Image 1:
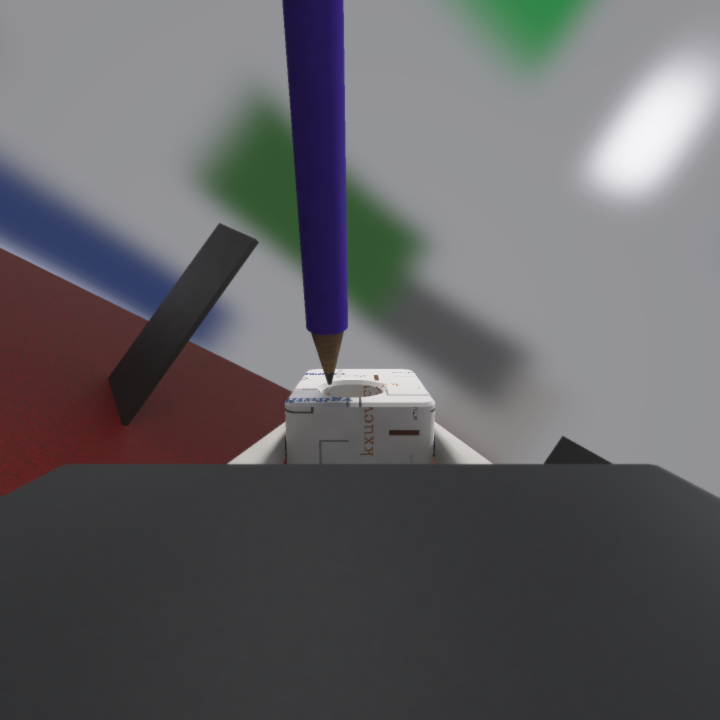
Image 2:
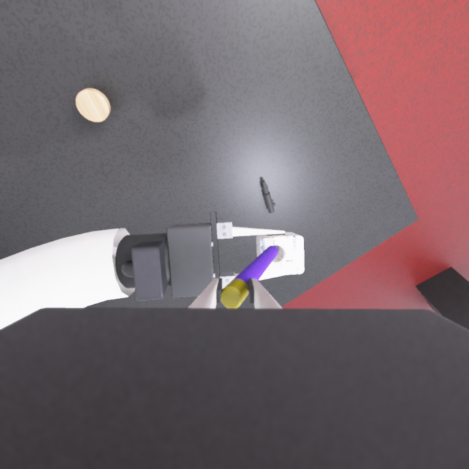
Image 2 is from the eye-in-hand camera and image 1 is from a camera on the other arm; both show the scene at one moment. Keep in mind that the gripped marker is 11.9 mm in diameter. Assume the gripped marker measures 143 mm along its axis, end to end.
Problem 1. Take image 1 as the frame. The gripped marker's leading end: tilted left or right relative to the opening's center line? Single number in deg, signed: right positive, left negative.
1
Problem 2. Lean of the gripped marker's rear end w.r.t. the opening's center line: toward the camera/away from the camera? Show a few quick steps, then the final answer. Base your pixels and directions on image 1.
If it were straight, the gripped marker would be seen about 76° from end-on
It's seen about 58° from end-on
Its rear end leans 76 - 58 = 18° toward the camera, so its leading end points away from the camera
=> toward
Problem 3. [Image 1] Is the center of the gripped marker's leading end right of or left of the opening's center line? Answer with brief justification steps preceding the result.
Leading end at (329, 383), opening at (352, 387)
Gap along the axis ≈ 1.4 mm
Pushed straight in, it lands at (329, 388)
Its miss has a component of 22.3 px left
Scale that way ≈ 3.22 px/mm
Offset = 22.3 / 3.22 = 6.9 mm
=> left
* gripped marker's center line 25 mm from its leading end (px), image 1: (326, 307)
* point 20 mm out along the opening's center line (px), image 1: (351, 323)
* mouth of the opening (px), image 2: (275, 254)
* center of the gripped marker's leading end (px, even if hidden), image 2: (275, 247)
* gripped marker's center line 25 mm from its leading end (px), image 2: (271, 252)
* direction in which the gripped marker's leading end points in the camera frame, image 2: [0.32, -0.12, 0.94]
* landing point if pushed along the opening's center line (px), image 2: (275, 247)
